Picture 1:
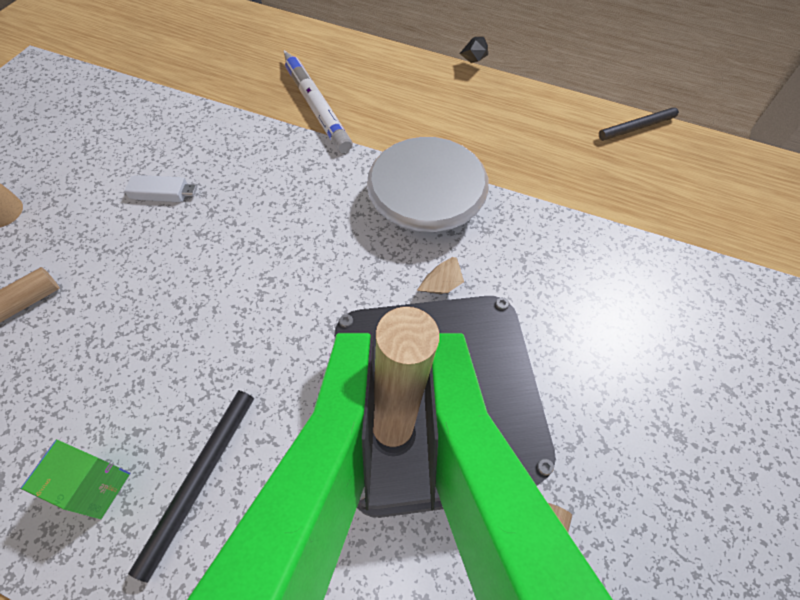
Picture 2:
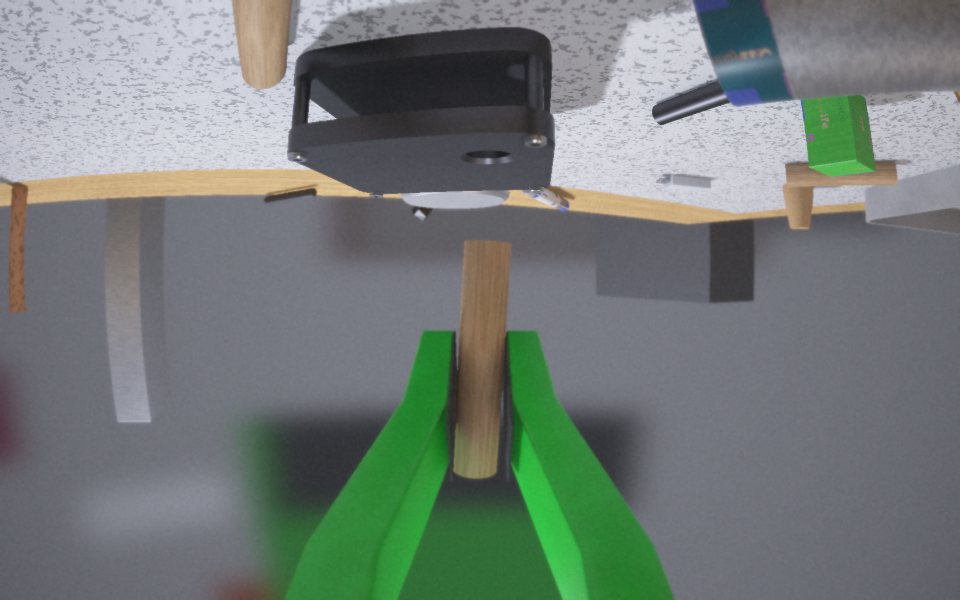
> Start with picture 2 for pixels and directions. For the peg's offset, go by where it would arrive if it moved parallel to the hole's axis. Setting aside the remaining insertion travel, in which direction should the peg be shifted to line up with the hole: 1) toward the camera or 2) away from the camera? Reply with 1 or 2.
2
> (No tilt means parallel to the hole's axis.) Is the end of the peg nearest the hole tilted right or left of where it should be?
right
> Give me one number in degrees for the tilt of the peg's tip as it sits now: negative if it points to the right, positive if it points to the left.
-3.3°
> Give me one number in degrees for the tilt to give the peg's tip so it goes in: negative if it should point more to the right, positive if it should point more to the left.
+3.3°
